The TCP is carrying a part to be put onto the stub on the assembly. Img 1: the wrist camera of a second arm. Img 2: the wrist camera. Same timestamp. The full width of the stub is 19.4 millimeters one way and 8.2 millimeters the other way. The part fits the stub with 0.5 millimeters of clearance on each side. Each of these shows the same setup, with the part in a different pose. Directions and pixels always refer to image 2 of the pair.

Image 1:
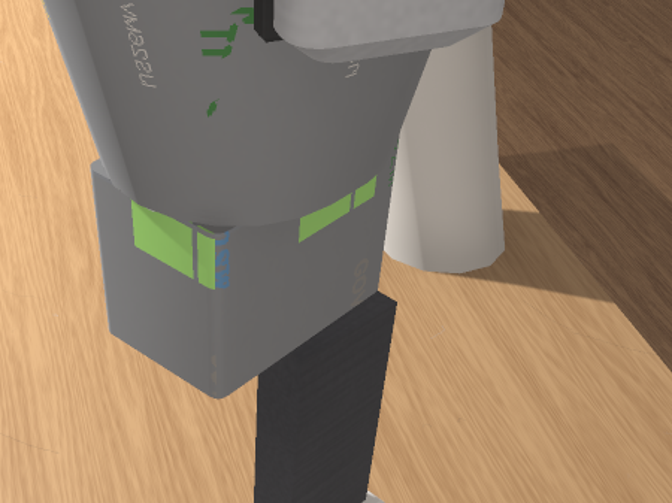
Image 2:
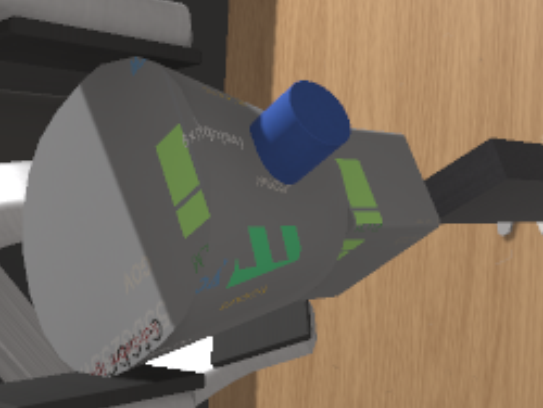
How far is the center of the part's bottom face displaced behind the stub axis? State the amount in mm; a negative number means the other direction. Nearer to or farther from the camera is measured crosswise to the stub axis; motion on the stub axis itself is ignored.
14.4
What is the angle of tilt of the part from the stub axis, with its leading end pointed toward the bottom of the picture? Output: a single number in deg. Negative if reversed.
0.0
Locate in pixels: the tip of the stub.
[459, 182]
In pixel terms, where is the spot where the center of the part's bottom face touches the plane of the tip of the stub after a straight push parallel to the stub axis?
[400, 217]

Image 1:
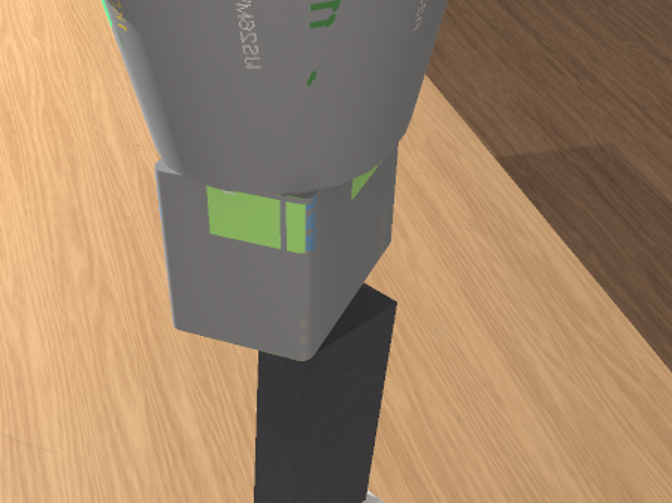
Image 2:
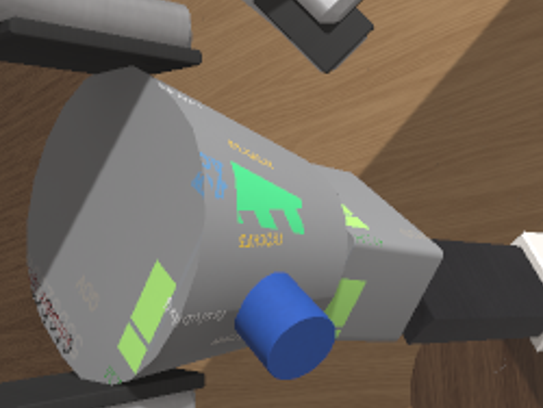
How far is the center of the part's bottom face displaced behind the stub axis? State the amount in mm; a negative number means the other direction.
0.8
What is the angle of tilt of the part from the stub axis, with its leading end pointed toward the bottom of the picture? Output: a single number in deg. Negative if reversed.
3.0
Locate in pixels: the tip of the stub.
[399, 289]
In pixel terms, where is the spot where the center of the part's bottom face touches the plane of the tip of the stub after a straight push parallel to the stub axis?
[397, 255]

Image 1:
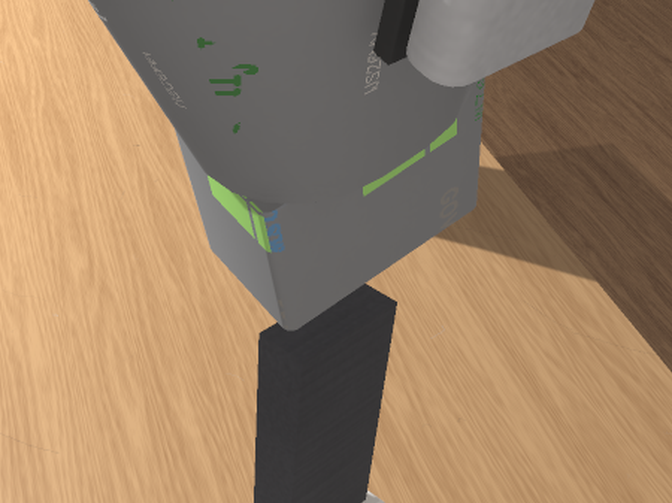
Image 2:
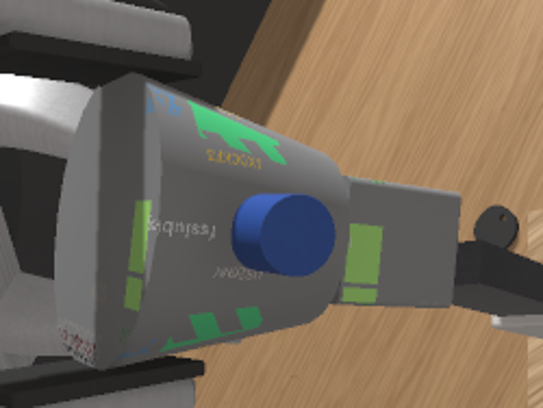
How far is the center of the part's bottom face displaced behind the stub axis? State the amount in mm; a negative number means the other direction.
-1.4
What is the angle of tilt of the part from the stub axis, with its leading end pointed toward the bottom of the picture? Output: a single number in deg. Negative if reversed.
-10.5
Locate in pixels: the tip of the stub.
[437, 265]
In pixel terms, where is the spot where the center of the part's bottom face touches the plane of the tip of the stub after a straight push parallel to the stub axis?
[445, 259]

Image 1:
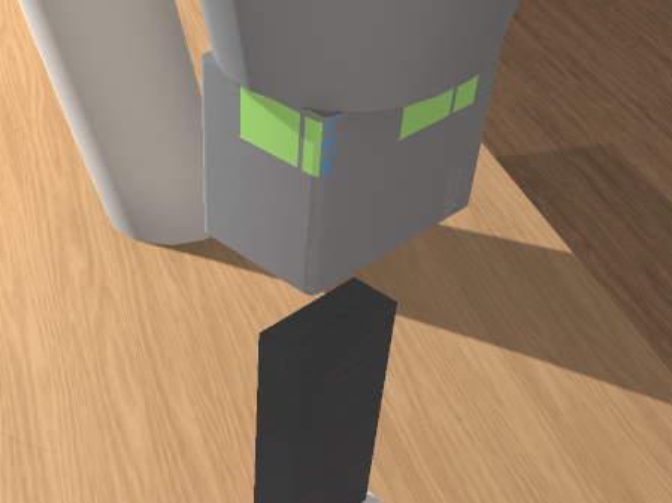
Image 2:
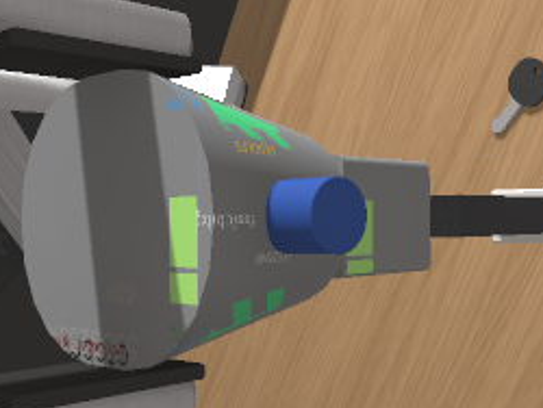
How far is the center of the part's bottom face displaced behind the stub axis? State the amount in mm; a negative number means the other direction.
0.0
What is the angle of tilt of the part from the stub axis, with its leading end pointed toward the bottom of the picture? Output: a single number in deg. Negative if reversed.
0.0
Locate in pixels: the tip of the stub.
[421, 216]
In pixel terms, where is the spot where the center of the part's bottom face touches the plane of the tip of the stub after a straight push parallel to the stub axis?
[421, 216]

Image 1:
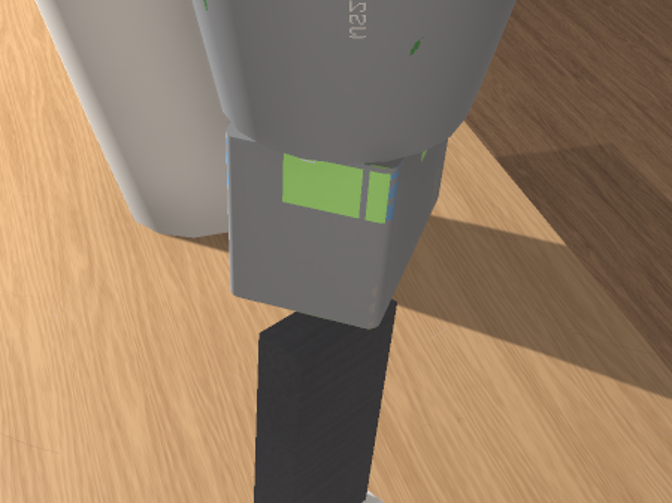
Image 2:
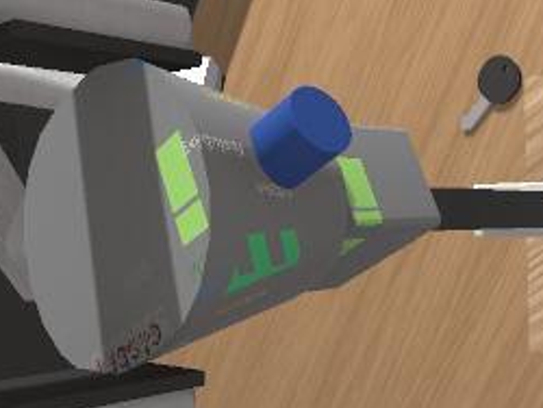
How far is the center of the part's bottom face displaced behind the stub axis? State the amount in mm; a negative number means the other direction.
-0.2
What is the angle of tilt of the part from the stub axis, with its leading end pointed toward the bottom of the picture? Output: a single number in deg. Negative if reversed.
-1.5
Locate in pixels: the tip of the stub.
[408, 210]
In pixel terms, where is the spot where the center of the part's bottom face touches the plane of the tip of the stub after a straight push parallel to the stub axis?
[408, 211]

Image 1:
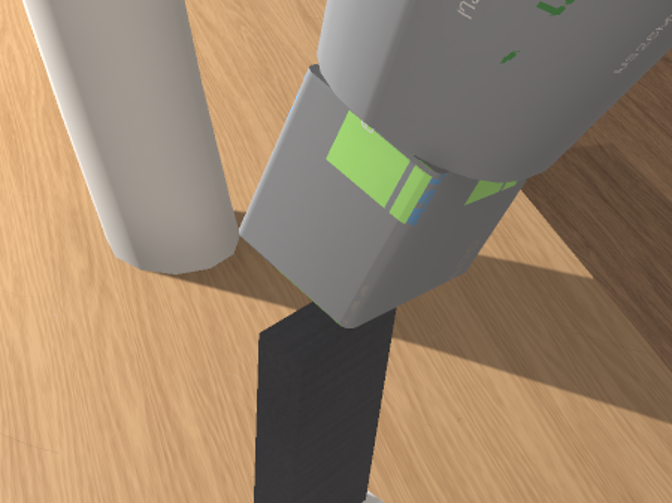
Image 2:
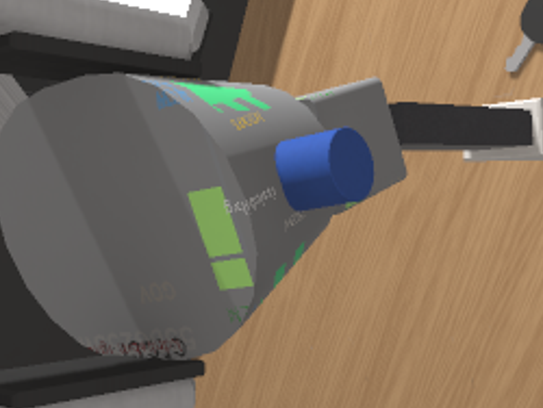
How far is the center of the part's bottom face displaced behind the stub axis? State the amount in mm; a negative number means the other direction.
-1.1
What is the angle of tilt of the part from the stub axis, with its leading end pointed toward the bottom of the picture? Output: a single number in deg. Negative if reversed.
-13.0
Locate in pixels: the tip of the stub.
[369, 127]
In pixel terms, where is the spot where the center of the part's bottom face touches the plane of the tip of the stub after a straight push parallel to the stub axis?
[373, 142]
